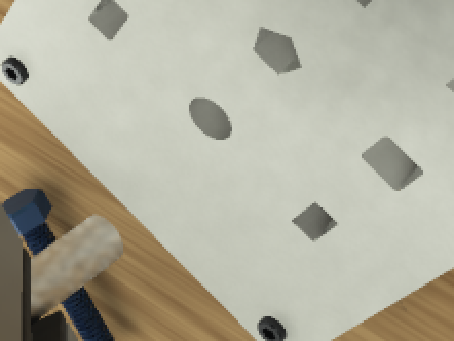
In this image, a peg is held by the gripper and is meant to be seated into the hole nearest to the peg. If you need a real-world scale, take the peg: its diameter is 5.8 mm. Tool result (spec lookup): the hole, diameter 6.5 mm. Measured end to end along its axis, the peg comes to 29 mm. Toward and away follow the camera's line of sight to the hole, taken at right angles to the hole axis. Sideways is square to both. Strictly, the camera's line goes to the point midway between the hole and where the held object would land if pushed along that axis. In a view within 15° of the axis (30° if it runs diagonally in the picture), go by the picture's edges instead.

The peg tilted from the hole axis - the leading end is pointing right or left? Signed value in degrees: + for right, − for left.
+7
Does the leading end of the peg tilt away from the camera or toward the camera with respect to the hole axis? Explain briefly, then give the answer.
Leading end at (104, 237)
10 mm back along its center line: (43, 282)
If it were straight, that would be at (48, 294)
The difference has a component of 3.0 px toward the camera
At about 4.09 px/mm, that's 3.0 / 4.09 = 0.7 mm
Its tail end leans asin(0.7 / 10) = 4° that way, so its leading end points away from the camera
Answer: Away
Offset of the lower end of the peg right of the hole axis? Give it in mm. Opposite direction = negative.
+1.0
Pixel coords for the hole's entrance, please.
(210, 118)
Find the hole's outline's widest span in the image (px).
52
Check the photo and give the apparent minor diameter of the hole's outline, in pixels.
30
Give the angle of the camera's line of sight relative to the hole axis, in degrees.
54
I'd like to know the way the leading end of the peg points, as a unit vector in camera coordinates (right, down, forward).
[0.67, -0.39, 0.63]
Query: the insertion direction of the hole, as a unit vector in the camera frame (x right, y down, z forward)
[0.61, -0.53, 0.59]
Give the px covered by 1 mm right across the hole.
8.1
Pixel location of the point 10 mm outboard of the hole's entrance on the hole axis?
(162, 166)
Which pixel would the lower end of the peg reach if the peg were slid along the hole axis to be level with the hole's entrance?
(215, 124)
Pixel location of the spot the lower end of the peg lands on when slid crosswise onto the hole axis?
(98, 230)
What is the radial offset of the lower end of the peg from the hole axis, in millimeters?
1.0
